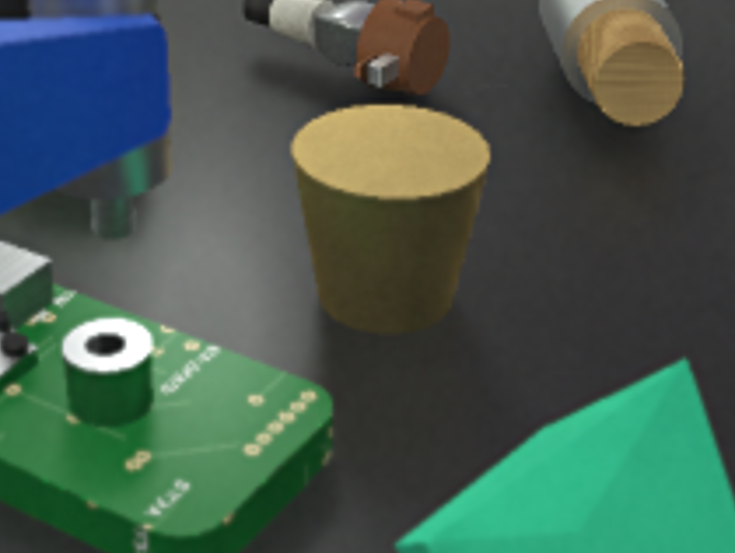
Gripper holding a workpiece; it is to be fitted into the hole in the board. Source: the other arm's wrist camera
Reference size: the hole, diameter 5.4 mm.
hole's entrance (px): [106, 344]
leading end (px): [114, 230]
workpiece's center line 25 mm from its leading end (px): [95, 21]
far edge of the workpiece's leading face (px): [113, 220]
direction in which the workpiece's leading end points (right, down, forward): [0.11, 0.83, 0.54]
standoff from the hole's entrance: 18 mm
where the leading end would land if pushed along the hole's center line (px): [123, 361]
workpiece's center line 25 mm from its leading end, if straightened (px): [99, 24]
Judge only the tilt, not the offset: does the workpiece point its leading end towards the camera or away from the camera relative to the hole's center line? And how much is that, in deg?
towards, 2.4°
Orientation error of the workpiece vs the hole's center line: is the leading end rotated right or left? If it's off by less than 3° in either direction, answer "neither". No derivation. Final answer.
neither
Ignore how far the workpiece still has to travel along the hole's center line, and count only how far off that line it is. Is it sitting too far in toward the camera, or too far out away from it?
Too far in toward the camera
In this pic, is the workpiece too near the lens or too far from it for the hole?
Too near
